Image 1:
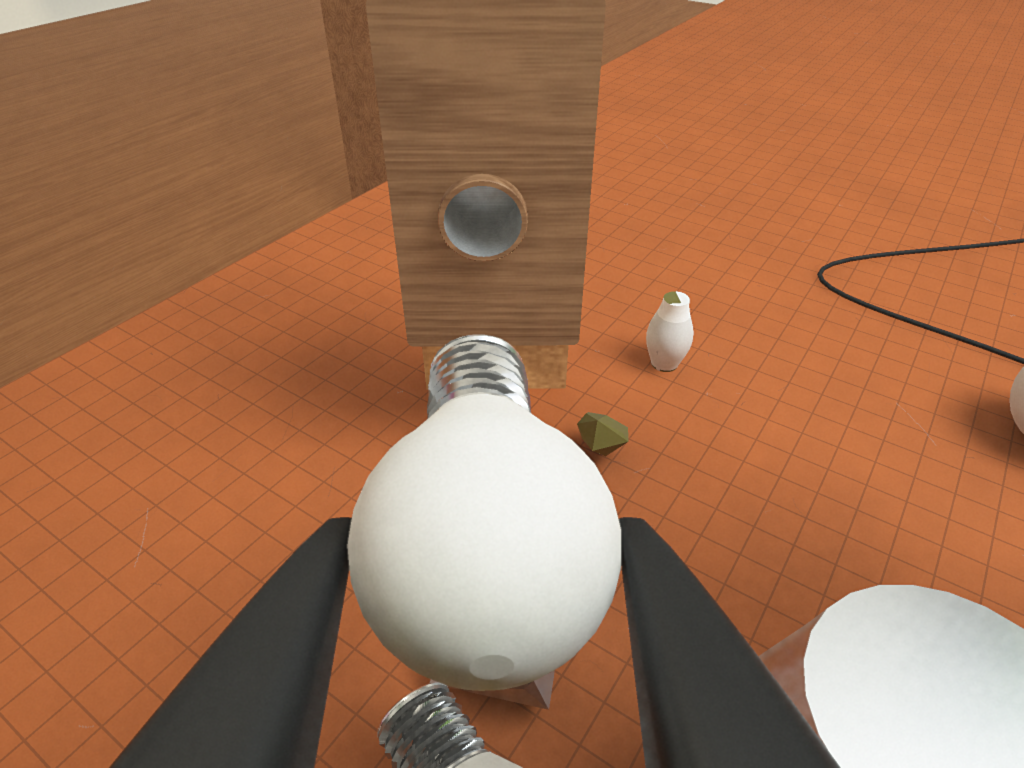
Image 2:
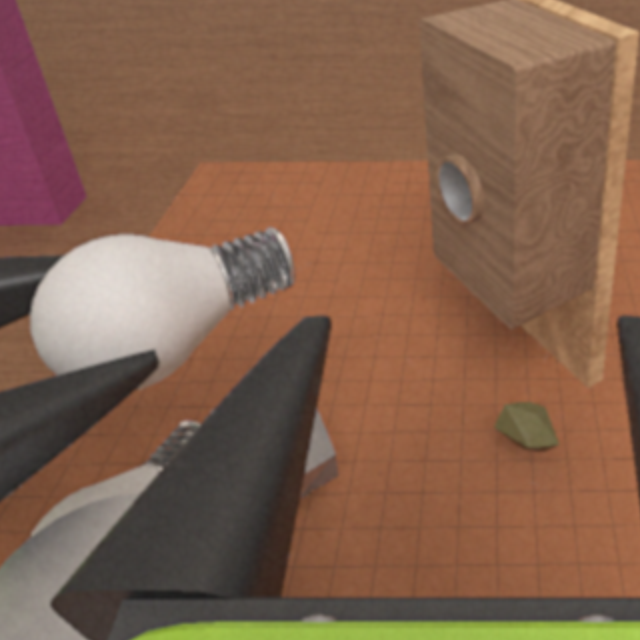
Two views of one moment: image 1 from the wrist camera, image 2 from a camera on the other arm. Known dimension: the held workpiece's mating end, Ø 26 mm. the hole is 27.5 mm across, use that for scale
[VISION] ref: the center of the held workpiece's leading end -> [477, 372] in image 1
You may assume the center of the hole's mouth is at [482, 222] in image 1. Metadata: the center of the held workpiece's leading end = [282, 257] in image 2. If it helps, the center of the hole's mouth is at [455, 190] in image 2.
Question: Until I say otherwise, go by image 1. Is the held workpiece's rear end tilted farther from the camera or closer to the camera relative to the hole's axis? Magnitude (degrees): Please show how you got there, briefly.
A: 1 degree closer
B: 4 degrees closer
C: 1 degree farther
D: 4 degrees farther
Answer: If it were straight, the held workpiece would be seen about 40° from end-on
It's seen about 36° from end-on
Its rear end leans 40 - 36 = 4° closer to the camera, so its leading end points farther from the camera
Answer: B
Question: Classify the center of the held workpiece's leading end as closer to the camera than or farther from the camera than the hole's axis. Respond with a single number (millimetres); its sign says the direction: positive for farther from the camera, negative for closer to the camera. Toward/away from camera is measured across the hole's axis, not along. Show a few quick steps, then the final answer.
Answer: Image 1: leading end at [477, 372], hole at [482, 222]
Image 2: leading end at [282, 257], hole at [455, 190]
Let g be the gap along the axis, d the offset away from image 1's camera, and s the offset to the right in image 1
s ≈ 0.0 mm
In image 1 it looks 38.8 mm out along the axis: 0.47 g + 0.88 d = 38.8
In image 2 it looks 72.8 mm out along the axis: 0.9 g + 0.28 d - 0.34 s = 72.8
Solving: g = 80.6 mm, d = 1.1 mm
Answer: 1.1
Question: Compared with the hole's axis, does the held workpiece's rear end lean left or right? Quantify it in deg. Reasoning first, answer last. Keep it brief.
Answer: Leading end at [477, 372]
50 mm back along its center line: [484, 513]
If it were straight, that would be at [472, 523]
The difference has a component of 11.7 px right
At about 4.75 px/mm, that's 11.7 / 4.75 = 2.5 mm
Its rear end leans asin(2.5 / 50) = 3° that way, so its leading end points left
Answer: 3 degrees right
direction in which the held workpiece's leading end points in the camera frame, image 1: [-0.07, -0.61, 0.79]
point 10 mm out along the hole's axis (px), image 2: [436, 197]
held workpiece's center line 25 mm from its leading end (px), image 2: [218, 279]
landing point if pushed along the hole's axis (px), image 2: [455, 193]
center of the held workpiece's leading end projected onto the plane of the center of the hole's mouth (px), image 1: [482, 225]
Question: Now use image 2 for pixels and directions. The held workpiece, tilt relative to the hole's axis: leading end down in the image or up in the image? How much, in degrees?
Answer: 1 degree down
